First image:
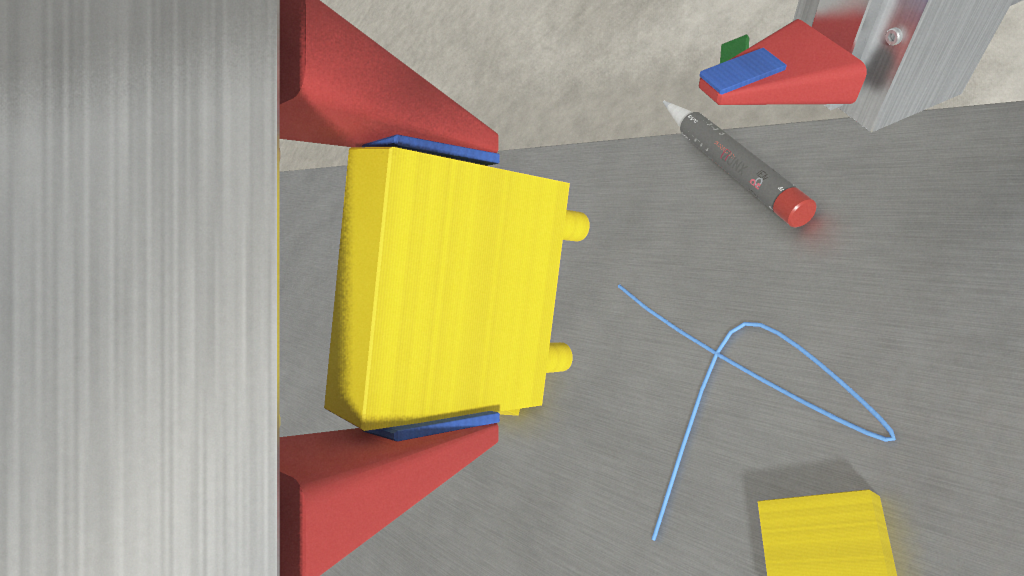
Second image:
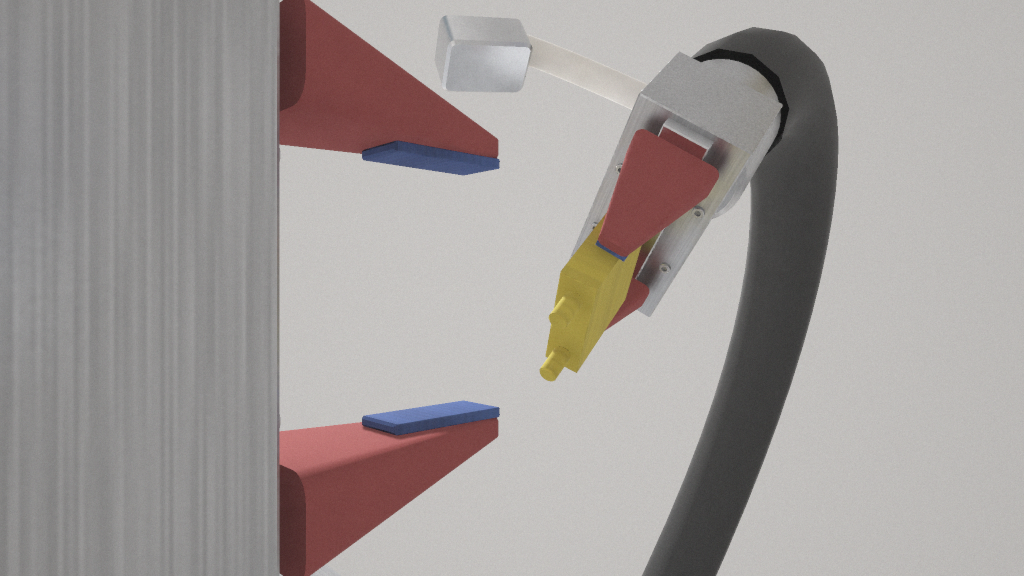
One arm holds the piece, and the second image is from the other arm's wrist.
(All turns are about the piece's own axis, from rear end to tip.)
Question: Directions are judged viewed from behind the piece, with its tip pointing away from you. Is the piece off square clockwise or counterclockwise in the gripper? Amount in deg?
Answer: Clockwise, 8 degrees
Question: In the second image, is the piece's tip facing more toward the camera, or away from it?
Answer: Toward
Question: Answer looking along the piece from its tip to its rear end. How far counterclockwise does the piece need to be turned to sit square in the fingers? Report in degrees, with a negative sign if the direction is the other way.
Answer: -8
